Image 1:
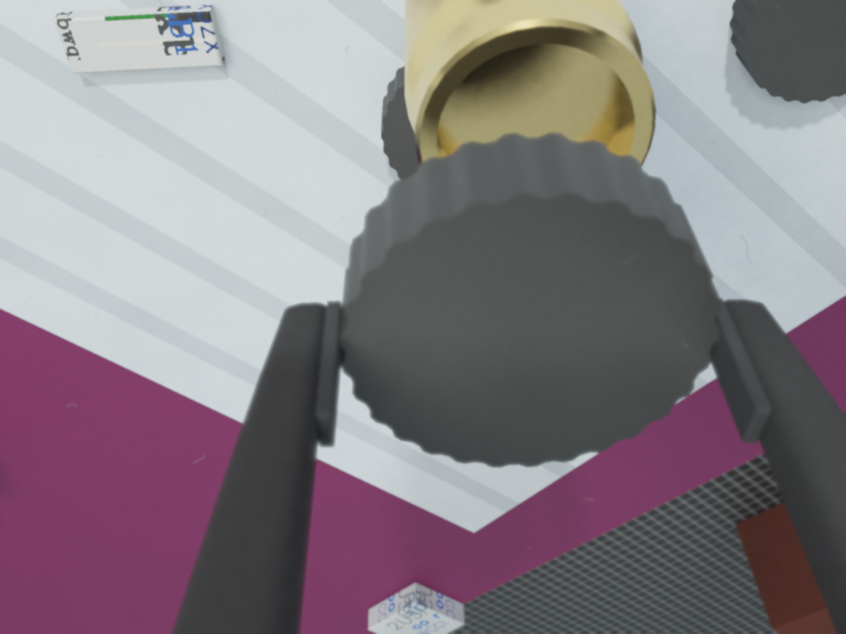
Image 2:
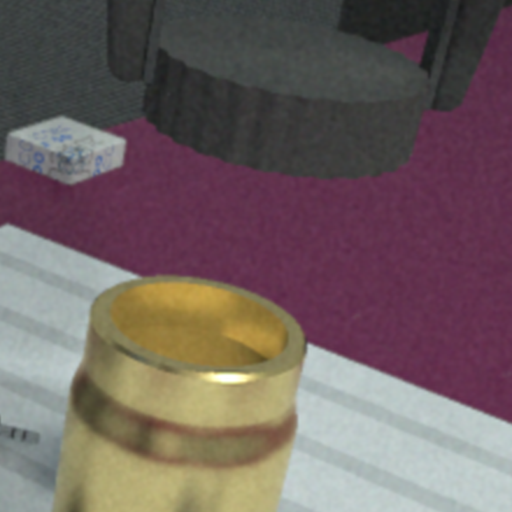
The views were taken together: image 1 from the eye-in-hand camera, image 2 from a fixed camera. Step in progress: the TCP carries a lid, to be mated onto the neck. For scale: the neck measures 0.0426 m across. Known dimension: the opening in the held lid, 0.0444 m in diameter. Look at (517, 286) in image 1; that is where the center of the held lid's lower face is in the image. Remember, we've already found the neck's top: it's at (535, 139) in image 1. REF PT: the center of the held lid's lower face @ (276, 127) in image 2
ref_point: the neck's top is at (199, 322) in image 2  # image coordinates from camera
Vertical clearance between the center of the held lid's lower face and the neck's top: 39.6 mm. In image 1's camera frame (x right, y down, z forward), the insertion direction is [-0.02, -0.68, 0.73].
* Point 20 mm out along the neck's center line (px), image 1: (550, 203)
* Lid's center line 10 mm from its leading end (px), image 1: (525, 335)
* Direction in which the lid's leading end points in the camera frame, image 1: [-0.01, -0.67, 0.74]
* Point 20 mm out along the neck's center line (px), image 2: (217, 226)
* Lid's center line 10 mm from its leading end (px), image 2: (287, 72)
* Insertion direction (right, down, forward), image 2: [-0.12, 0.85, 0.51]
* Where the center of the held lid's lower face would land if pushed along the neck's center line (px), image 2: (235, 323)
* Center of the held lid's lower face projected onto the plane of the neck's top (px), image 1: (494, 142)
